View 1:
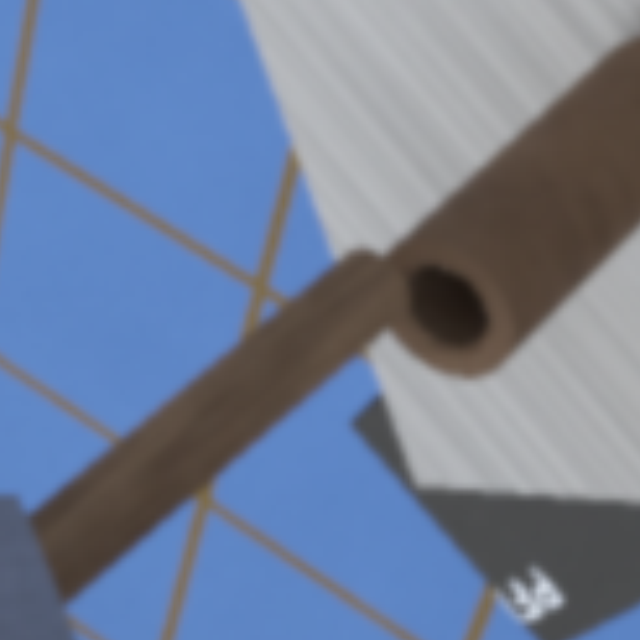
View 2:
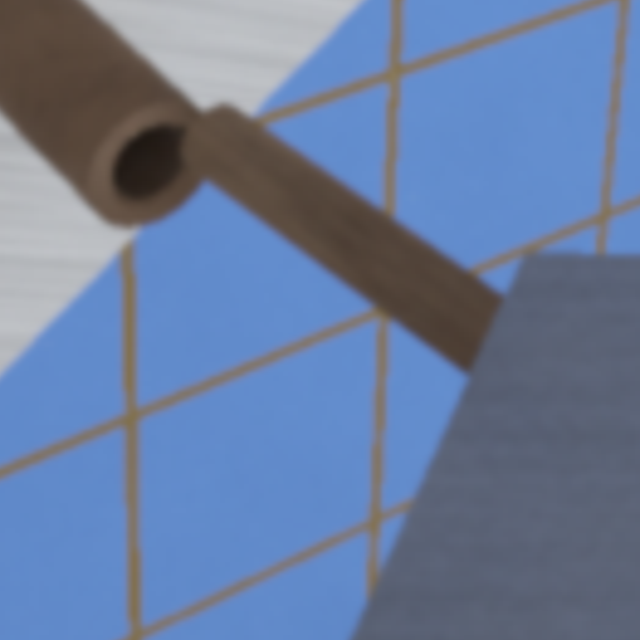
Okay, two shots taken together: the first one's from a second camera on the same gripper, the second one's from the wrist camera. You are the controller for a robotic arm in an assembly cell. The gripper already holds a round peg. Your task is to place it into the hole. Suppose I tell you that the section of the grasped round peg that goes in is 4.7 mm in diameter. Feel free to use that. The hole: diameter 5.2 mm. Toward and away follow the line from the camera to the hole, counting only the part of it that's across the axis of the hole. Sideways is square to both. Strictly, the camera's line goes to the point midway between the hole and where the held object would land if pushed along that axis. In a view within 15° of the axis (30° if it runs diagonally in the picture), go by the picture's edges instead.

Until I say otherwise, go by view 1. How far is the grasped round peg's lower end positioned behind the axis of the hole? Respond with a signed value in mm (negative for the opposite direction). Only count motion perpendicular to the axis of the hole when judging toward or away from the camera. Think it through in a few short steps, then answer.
View 1: tip at [375, 284], hole at [442, 309]
View 2: tip at [214, 138], hole at [153, 165]
Let g be the gap along the axis, d the offset away from view 1's camera, and s the offset downward in view 1
s ≈ -3.5 mm
In view 1 it looks 1.7 mm out along the axis: 0.71 g + 0.7 d + 0.01 s = 1.7
In view 2 it looks 1.5 mm out along the axis: 0.7 g - 0.41 d - 0.58 s = 1.5
Solving: g = 0.4 mm, d = 2.0 mm
So: +2.0
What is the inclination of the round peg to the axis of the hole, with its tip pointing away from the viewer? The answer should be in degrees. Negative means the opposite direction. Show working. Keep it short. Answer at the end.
If it were straight, the round peg would be seen about 46° from end-on
It's seen about 51° from end-on
Its rear end leans 51 - 46 = 5° away from the viewer, so its tip points toward the viewer
So: -5
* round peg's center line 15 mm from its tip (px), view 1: [206, 426]
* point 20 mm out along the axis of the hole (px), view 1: [237, 505]
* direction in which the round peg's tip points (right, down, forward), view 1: [0.70, -0.46, 0.54]
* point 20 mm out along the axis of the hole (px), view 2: [334, 343]
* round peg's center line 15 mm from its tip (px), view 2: [362, 246]
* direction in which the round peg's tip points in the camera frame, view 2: [-0.69, -0.34, 0.64]
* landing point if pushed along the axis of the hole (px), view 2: [211, 135]
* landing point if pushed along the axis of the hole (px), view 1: [378, 281]
